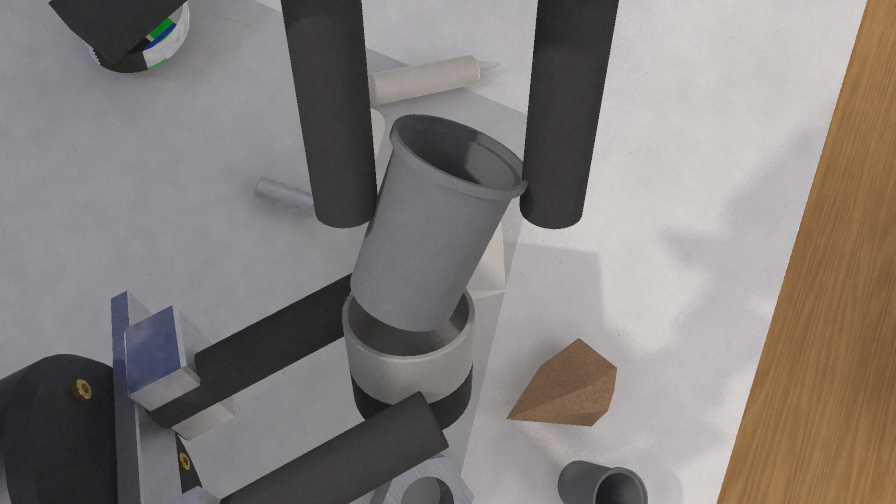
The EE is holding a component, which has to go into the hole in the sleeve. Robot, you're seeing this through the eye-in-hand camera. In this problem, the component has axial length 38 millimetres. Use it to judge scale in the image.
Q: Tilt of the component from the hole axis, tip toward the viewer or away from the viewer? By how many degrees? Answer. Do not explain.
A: toward, 6°
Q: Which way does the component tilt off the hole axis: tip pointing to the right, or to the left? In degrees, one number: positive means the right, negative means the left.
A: -21
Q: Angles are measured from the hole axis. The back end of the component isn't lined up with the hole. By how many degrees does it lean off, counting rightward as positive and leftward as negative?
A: +21°
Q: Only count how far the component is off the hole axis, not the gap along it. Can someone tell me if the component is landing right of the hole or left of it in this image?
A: It's landing left of it.
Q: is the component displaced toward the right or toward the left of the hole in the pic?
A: toward the left
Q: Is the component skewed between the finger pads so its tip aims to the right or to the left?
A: left
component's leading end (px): (402, 294)
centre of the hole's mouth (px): (408, 309)
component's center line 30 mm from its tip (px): (449, 182)
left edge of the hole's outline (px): (347, 313)
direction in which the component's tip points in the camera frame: [-0.35, 0.79, 0.50]
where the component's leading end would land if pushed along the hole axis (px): (403, 310)
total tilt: 22°
